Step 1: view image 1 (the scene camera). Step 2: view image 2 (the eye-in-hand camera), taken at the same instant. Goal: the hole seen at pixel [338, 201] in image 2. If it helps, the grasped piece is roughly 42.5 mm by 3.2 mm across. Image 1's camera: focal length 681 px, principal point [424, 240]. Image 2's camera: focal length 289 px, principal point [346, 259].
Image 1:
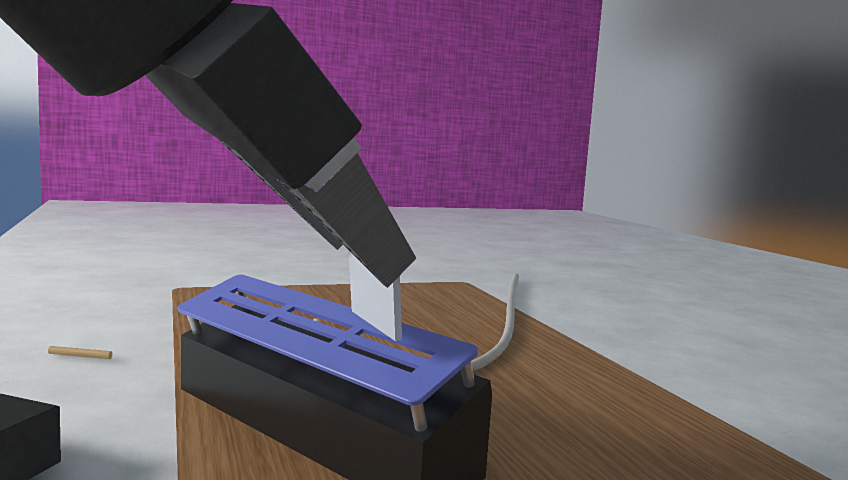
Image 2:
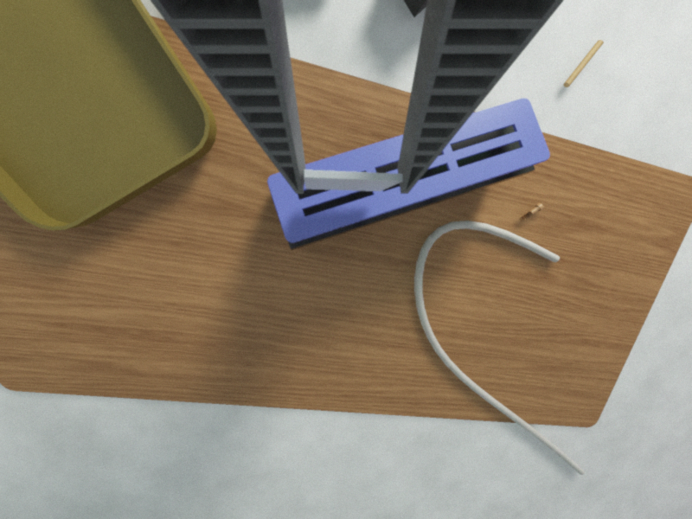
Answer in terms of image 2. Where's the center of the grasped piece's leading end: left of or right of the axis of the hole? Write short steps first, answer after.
Leading end at [343, 187], hole at [338, 201]
Gap along the axis ≈ 10.6 mm
Pushed straight in, it lands at [342, 192]
Its miss has a component of 3.5 px right
Scale that way ≈ 1.65 px/mm
Offset = 3.5 / 1.65 = 2.1 mm
=> Right
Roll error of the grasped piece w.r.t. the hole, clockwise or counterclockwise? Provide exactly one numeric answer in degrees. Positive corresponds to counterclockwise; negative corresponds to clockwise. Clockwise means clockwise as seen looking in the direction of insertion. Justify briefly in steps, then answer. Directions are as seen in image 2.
Across its leading end, its midline runs from [306, 186] to [379, 188]
Matched to the hole, that would run from [308, 198] to [378, 176]
So it's rolled about 19° clockwise
=> -19
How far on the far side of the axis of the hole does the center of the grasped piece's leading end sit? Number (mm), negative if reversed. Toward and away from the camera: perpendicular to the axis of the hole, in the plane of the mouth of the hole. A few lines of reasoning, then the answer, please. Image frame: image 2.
Image 2: leading end at [343, 187], hole at [338, 201]
Image 1: leading end at [375, 324], hole at [393, 343]
Let g be the gap along the axis, d the offset away from image 2's camera, and s the offset to the right in image 2
s ≈ 2.1 mm
In image 2 it looks 8.1 mm out along the axis: 0.26 g + 0.96 d - 0.02 s = 8.1
In image 1 it looks 9.3 mm out along the axis: 0.86 g - 0.15 d + 0.49 s = 9.3
Solving: g = 10.6 mm, d = 5.6 mm
=> 5.6
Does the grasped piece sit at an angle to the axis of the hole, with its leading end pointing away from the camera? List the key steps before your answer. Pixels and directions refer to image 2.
Leading end at [343, 187]
30 mm back along its center line: [350, 180]
If it were straight, that would be at [345, 167]
The difference has a component of 11.8 px toward the camera
At about 2.08 px/mm, that's 11.8 / 2.08 = 5.7 mm
Its rear end leans asin(5.7 / 30) = 11° that way, so its leading end points away from the camera
=> Yes
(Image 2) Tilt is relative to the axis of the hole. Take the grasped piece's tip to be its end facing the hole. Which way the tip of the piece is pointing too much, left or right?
It points too much to the left.
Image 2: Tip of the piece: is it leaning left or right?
Left.
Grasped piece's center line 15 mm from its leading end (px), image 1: [374, 291]
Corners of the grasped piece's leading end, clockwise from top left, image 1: [351, 311], [358, 310], [402, 339], [395, 341]
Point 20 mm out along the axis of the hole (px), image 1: [385, 303]
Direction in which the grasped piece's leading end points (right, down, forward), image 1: [0.03, 0.97, 0.24]
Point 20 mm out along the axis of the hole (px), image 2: [339, 191]
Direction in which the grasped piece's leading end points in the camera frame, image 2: [-0.12, -0.13, 0.98]
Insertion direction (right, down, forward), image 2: [-0.05, 0.07, 1.00]
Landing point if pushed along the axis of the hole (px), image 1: [380, 345]
